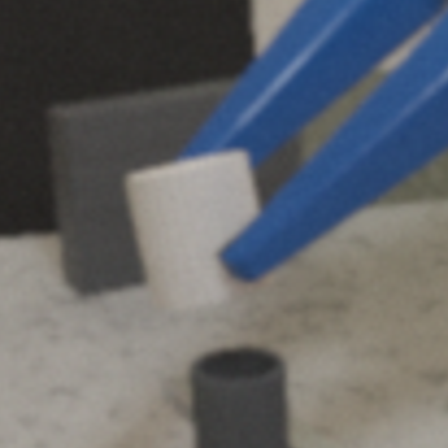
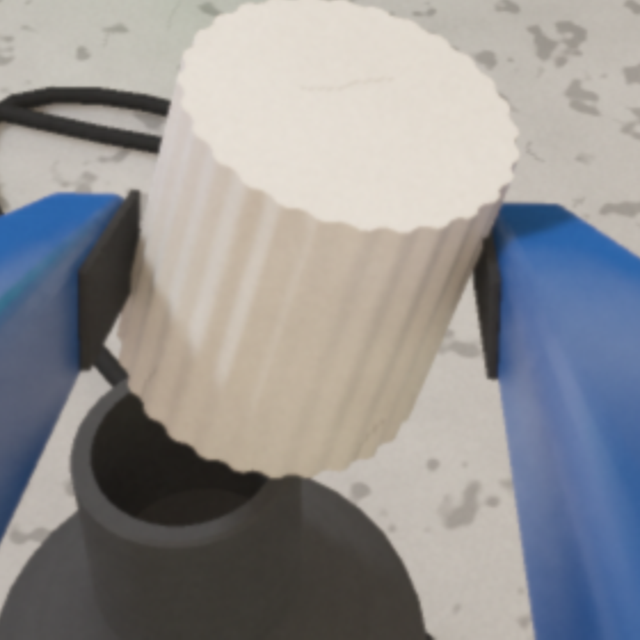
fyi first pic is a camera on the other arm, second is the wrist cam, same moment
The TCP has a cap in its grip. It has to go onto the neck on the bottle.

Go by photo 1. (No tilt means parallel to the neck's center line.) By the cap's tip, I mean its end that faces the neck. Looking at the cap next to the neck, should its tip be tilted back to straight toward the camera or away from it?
Its tip should be tilted back away from the camera.
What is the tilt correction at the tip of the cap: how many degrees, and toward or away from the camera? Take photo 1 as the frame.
12° away from the camera
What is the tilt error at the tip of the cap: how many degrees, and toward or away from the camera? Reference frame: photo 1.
12° toward the camera
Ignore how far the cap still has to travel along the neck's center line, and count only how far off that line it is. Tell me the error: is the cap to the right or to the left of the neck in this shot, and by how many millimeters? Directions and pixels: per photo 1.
To the left, 4.5 millimeters
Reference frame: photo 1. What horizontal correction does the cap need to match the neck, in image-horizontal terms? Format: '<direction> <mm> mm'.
right 4.5 mm
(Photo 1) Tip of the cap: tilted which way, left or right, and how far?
9° to the right
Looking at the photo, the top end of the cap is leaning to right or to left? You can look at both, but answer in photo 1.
left
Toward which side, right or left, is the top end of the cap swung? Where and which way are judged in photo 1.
left
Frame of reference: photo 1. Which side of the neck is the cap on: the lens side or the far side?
the far side
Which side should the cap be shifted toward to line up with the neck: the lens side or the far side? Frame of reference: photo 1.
the lens side
